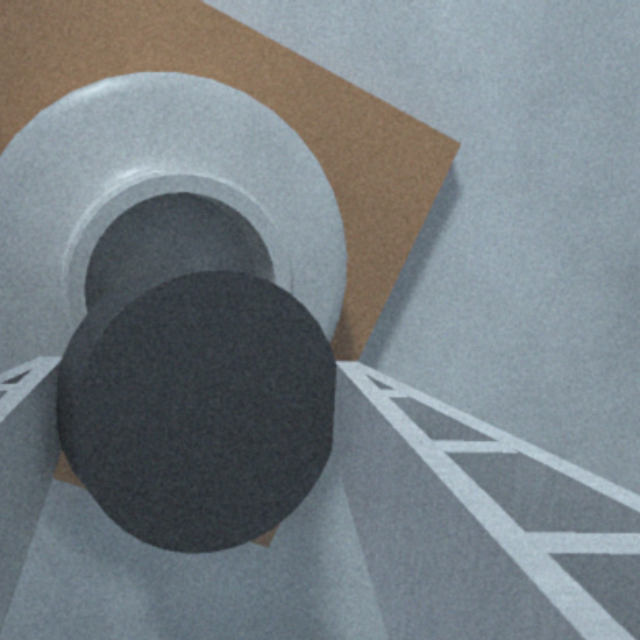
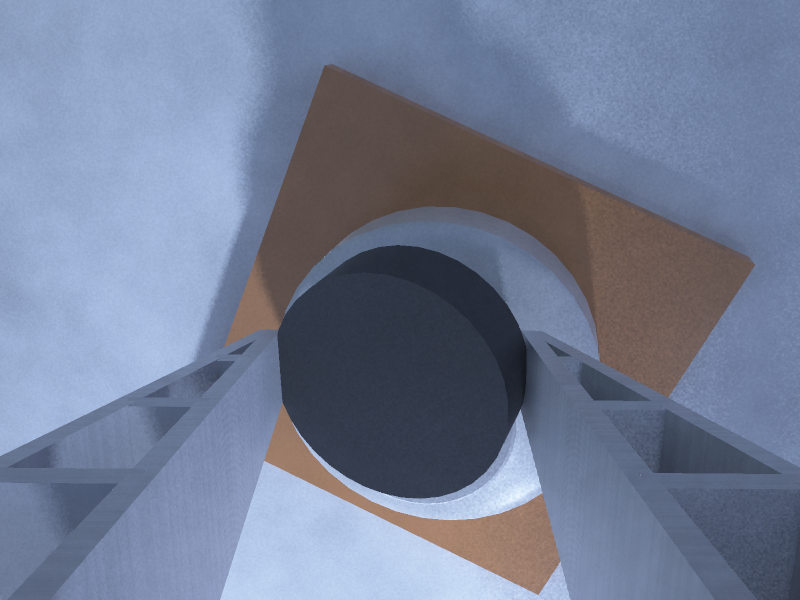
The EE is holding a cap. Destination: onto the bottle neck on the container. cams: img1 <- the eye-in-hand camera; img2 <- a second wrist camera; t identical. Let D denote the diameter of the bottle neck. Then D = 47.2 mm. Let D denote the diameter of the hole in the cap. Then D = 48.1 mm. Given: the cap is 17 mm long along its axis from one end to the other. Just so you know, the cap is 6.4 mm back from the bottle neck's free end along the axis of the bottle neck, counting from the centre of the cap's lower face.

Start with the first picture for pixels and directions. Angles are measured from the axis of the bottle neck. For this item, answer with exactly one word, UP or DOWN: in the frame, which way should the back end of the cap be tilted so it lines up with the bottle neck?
DOWN
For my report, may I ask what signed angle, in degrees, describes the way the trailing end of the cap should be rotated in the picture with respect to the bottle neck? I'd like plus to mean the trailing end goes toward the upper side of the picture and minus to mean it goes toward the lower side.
-4°
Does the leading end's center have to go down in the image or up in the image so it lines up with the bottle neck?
up
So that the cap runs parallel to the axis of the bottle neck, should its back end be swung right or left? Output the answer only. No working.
left
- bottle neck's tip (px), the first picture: (182, 292)
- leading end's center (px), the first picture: (184, 398)
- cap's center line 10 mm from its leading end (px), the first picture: (202, 408)
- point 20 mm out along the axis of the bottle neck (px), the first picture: (201, 308)
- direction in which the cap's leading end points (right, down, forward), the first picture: [-0.39, -0.19, 0.90]
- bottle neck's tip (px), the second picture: (416, 422)
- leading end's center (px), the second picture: (414, 355)
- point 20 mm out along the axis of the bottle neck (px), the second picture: (399, 467)
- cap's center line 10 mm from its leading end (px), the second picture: (397, 376)
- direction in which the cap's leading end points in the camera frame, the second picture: [0.38, -0.38, 0.84]
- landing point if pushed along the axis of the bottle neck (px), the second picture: (419, 344)
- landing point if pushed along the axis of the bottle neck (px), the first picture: (179, 390)
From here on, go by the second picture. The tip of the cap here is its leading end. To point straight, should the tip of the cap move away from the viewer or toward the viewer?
away
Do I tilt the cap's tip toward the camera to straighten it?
No.
